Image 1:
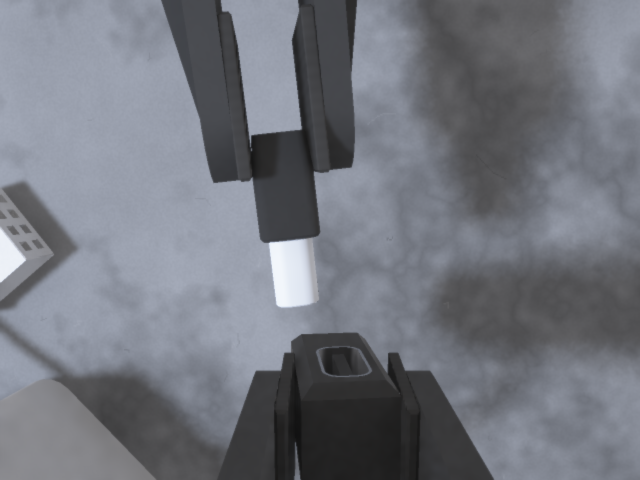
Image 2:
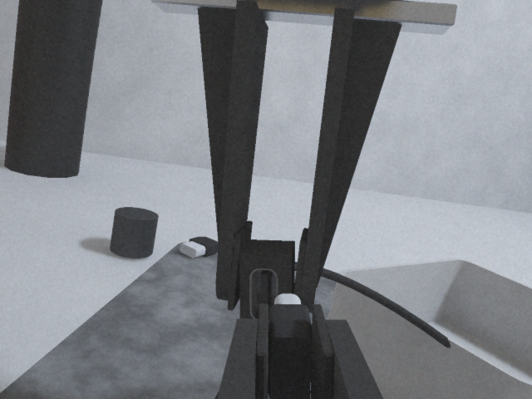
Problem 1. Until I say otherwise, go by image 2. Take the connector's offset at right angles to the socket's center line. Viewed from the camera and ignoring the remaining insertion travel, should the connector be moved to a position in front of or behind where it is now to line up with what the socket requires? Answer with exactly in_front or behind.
in_front

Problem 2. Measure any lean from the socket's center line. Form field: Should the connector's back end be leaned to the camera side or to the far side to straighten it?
The back end should be leaned 3° to the far side.

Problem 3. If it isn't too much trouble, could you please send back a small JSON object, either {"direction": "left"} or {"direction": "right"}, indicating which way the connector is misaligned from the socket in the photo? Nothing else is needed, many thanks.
{"direction": "right"}

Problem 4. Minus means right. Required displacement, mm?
8 mm

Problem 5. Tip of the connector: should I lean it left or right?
Right.

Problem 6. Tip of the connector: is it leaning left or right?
Left.
